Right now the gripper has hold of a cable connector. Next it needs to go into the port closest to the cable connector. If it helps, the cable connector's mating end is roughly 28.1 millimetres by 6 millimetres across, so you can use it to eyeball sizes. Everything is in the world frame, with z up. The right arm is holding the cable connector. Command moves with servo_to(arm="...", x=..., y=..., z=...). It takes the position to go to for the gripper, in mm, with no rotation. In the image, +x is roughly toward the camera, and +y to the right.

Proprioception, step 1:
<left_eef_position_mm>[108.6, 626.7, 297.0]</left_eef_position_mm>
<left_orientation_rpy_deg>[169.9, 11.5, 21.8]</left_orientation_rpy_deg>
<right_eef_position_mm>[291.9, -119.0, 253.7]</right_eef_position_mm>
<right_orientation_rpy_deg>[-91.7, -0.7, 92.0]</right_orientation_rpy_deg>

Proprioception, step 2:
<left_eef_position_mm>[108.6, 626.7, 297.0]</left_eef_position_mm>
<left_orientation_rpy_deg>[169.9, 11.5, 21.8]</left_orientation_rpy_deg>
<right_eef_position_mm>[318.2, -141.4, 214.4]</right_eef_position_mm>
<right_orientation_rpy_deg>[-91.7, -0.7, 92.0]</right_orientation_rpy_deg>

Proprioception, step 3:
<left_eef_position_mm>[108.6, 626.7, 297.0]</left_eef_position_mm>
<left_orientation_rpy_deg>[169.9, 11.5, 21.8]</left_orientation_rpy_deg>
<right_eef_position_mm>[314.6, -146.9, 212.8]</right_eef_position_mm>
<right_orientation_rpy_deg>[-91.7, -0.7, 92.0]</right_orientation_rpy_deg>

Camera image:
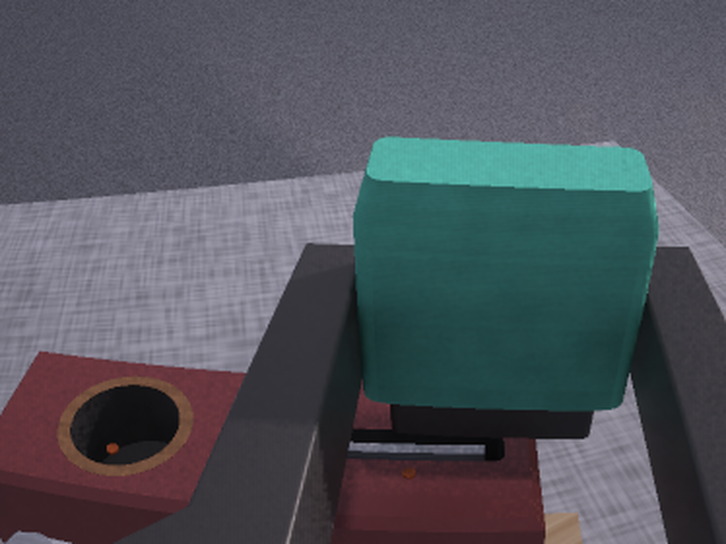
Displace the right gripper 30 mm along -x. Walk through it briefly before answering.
Now at [314.6, -146.9, 212.8]
Move by [-30.0, 0.0, 0.0]
x: 314.6 - 30.0 = 284.6
y: -146.9 + 0.0 = -146.9
z: 212.8 + 0.0 = 212.8
Answer: servo_to(arm="right", x=284.6, y=-146.9, z=212.8)

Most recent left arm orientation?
[169.9, 11.5, 21.8]

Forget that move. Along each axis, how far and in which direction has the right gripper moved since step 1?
[22.7, -27.9, -40.9]

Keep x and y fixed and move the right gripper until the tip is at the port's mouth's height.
servo_to(arm="right", x=314.6, y=-146.9, z=204.0)
